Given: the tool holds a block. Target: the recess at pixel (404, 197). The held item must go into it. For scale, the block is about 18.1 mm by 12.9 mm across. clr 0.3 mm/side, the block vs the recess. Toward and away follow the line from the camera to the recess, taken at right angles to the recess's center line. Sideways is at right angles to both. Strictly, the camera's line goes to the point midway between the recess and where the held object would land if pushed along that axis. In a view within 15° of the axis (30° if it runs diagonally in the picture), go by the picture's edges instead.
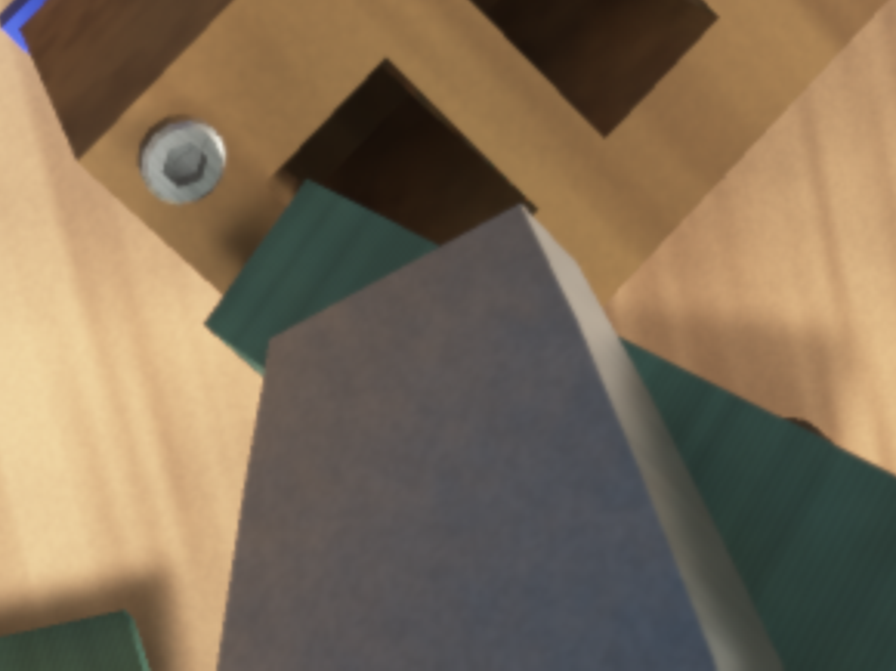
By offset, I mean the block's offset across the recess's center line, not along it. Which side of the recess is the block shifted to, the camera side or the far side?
The far side, 1.3 mm.
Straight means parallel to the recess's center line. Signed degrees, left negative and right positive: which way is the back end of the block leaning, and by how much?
+15.6°
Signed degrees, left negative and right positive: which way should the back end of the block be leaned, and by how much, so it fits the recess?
-15.6°
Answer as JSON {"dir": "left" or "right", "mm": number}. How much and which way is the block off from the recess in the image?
{"dir": "left", "mm": 10.5}
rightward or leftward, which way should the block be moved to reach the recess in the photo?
rightward
